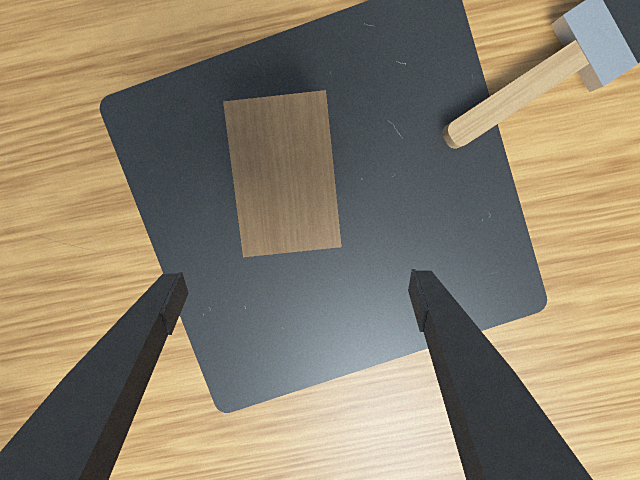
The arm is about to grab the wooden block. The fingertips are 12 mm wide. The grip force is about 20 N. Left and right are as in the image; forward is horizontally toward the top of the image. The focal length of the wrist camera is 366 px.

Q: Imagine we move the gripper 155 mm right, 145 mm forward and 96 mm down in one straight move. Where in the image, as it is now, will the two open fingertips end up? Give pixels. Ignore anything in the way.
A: (482, 19) and (628, 17)

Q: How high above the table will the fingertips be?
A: 25 mm

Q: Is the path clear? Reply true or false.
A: true

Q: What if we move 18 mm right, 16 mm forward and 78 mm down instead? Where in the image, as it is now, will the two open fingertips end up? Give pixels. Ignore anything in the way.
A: (262, 228) and (410, 226)

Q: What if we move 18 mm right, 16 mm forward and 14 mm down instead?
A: (237, 239) and (444, 236)
